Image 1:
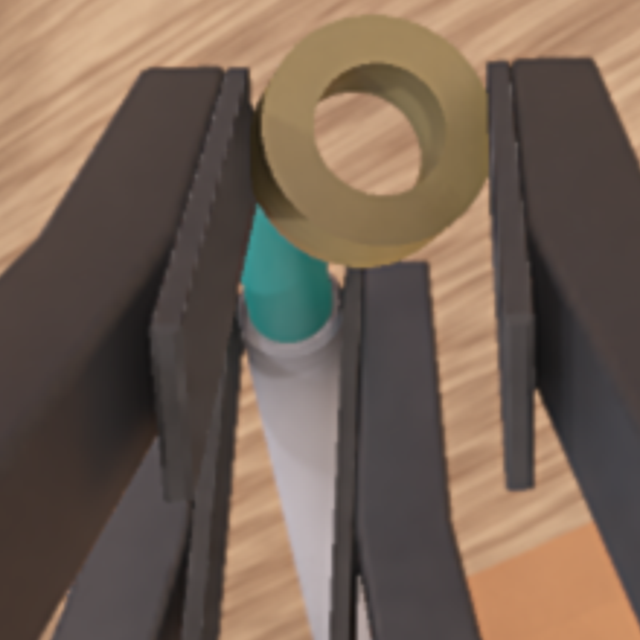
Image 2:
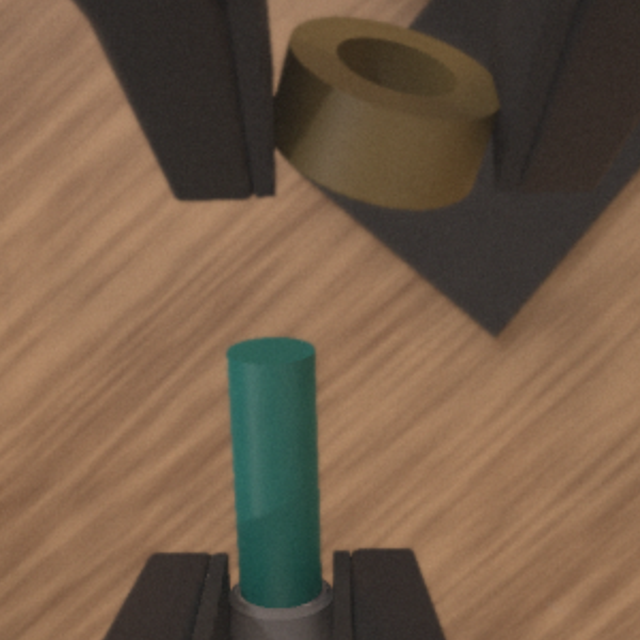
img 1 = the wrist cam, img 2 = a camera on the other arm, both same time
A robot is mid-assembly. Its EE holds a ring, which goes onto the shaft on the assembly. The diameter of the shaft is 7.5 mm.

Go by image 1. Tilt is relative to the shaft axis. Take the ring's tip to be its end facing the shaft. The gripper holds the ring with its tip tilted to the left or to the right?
The tip is tilted to the left.

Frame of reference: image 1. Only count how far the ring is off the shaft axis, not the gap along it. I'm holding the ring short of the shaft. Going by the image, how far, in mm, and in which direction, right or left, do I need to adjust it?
6.8 mm, left

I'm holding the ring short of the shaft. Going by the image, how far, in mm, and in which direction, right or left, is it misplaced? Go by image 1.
6.8 mm, right

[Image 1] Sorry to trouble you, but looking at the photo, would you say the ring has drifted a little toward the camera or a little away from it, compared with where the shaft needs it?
toward

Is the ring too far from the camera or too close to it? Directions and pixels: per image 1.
Too close to the camera, by 10.3 mm.

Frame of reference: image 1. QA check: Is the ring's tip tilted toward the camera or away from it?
The tip is tilted 18° away from the camera.

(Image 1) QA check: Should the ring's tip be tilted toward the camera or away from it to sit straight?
The tip should be tilted 18° toward the camera.
